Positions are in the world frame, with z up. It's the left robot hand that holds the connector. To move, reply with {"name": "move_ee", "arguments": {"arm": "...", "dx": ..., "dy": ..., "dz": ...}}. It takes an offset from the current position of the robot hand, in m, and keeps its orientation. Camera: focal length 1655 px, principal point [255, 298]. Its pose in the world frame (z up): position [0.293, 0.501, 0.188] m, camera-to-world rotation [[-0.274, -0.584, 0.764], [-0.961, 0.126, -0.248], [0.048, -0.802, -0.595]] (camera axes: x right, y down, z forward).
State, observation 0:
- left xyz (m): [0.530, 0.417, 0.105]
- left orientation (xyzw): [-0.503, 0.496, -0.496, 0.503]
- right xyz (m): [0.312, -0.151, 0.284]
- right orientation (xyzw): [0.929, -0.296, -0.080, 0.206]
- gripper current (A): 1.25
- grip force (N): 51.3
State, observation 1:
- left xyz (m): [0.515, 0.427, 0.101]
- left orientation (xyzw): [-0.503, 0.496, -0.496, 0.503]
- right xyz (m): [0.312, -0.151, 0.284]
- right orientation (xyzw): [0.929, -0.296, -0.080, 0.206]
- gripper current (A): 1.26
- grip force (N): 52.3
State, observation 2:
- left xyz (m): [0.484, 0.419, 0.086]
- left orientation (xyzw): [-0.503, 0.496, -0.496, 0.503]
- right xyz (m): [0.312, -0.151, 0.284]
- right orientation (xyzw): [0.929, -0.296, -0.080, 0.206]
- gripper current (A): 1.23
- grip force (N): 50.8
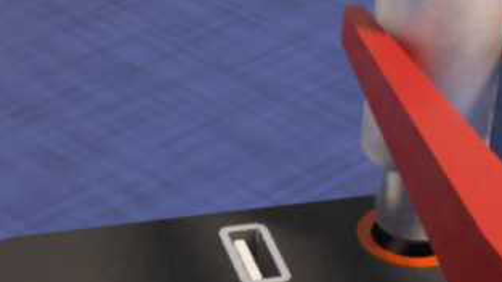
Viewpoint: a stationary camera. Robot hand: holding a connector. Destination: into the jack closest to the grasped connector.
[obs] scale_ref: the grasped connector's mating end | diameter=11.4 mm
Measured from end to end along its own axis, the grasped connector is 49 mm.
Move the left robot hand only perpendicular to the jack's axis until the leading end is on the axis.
{"name": "move_ee", "arguments": {"arm": "left", "dx": 0.000, "dy": 0.000, "dz": 0.000}}
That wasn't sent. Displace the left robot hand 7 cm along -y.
{"name": "move_ee", "arguments": {"arm": "left", "dx": 0.000, "dy": -0.070, "dz": 0.000}}
